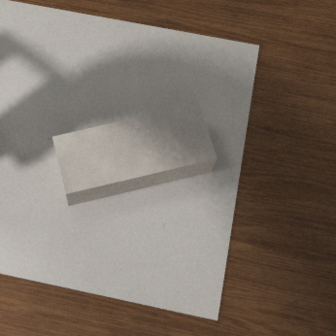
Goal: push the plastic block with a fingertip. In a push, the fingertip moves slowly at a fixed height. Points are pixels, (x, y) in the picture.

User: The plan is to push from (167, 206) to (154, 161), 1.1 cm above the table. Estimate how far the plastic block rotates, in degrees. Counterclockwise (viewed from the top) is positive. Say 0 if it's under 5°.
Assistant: 25
